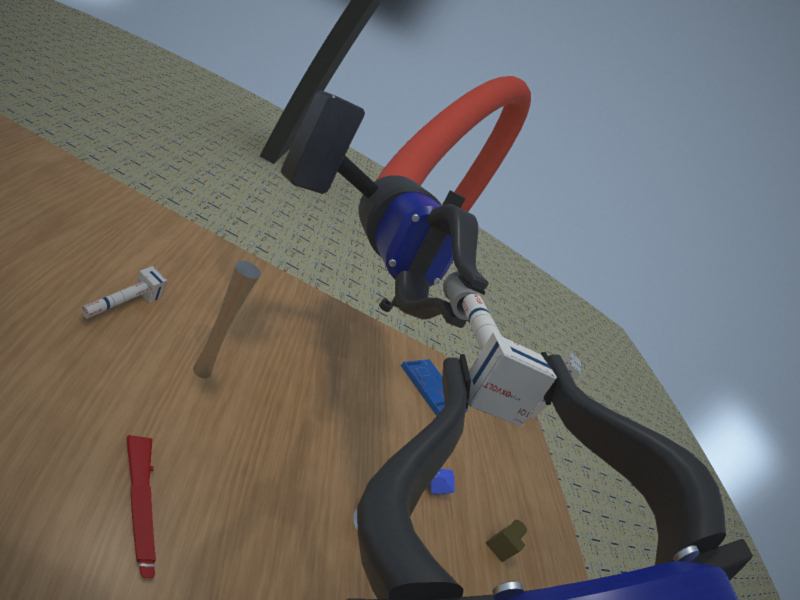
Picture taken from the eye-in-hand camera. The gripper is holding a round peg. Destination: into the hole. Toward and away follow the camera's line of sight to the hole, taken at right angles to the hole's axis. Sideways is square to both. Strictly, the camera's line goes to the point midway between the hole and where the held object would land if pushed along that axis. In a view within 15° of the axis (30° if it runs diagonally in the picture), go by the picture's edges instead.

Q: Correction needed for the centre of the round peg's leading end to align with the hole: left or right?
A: left

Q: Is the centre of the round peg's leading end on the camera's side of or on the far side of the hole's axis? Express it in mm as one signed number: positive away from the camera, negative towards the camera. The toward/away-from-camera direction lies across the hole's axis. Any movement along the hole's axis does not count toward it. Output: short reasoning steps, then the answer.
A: Tip at (472, 303), hole at (467, 306)
Gap along the axis ≈ 14.8 mm
Pushed straight in, it lands at (467, 293)
Its miss has a component of 11.6 px towards the camera
Scale that way ≈ 1.9 px/mm
Offset = 11.6 / 1.9 = 6.1 mm
Answer: -6.1

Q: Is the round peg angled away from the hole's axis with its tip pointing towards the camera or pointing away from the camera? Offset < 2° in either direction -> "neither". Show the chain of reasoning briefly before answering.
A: Tip at (472, 303)
50 mm back along its center line: (495, 352)
If it were straight, that would be at (495, 352)
The difference has a component of 0.0 px away from the camera
At about 2.47 px/mm, that's 0.0 / 2.47 = 0.0 mm
Its tail end leans asin(0.0 / 50) = 0° that way
Answer: neither
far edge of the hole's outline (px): (470, 314)
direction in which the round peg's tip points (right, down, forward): [-0.01, -0.33, 0.94]
